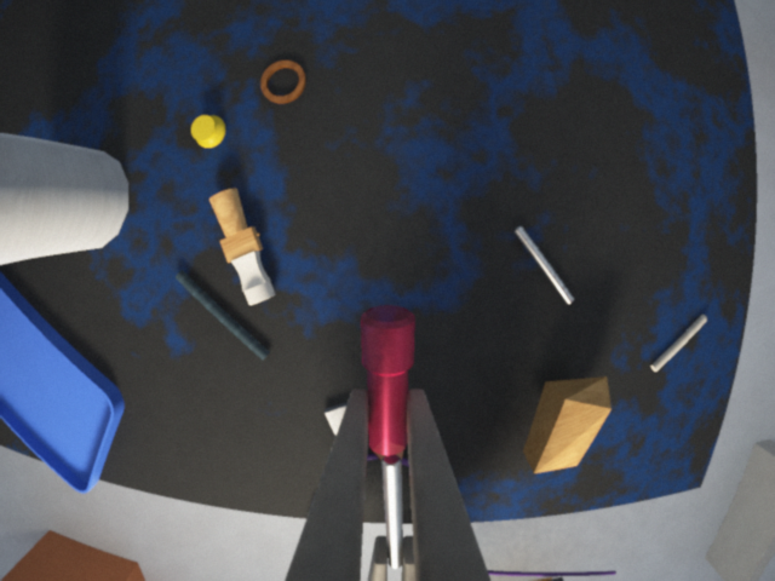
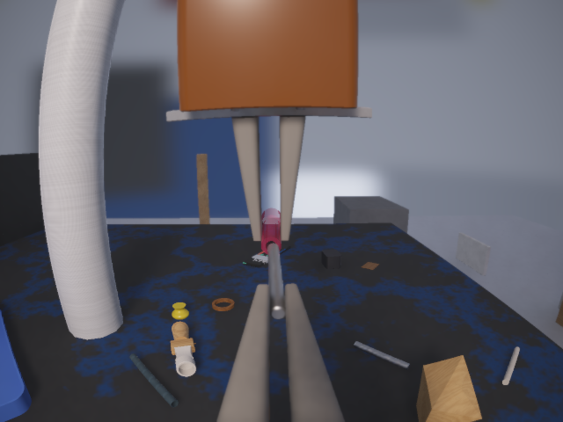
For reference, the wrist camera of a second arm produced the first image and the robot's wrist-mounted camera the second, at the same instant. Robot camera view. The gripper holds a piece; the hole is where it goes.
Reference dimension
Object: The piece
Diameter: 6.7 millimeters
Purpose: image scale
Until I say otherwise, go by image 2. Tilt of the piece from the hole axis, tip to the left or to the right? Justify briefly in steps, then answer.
Tip at [273, 247]
50 mm back along its center line: [276, 295]
If it were straight, that would be at [273, 299]
The difference has a component of 3.8 px to the right
At about 2.22 px/mm, that's 3.8 / 2.22 = 1.7 mm
Its tail end leans asin(1.7 / 50) = 2° that way, so its tip points to the left
=> left

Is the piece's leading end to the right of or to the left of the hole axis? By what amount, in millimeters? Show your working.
Tip at [273, 247], hole at [271, 246]
Gap along the axis ≈ 5.8 mm
Pushed straight in, it lands at [273, 243]
Its miss has a component of 2.0 px to the right
Scale that way ≈ 1.62 px/mm
Offset = 2.0 / 1.62 = 1.2 mm
=> right, 1.2 mm

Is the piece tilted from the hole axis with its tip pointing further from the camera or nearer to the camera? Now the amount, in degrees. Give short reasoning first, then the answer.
If it were straight, the piece would be seen about 28° from end-on
It's seen about 26° from end-on
Its tail end leans 28 - 26 = 2° nearer to the camera, so its tip points further from the camera
=> further, 2°

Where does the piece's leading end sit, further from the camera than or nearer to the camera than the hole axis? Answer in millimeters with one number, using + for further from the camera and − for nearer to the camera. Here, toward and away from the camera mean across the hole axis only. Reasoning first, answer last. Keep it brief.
Image 2: tip at [273, 247], hole at [271, 246]
Image 1: tip at [391, 459], hole at [387, 443]
Let g be the gap along the axis, d the offset away from image 2's camera, and s the offset to the right in image 2
s ≈ 1.2 mm
In image 2 it looks 1.0 mm out along the axis: 0.46 g + 0.89 d - 0.01 s = 1.0
In image 1 it looks 5.6 mm out along the axis: 0.76 g - 0.65 d - 0.02 s = 5.6
Solving: g = 5.8 mm, d = -1.9 mm
=> -1.9

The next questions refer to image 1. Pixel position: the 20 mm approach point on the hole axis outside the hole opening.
[387, 483]

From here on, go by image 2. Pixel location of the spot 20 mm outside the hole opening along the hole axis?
[270, 262]

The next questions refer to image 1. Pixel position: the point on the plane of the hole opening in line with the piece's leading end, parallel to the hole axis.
[391, 446]

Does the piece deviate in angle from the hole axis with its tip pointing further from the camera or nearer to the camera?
further

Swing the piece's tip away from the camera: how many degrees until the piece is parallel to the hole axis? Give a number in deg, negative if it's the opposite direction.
-2
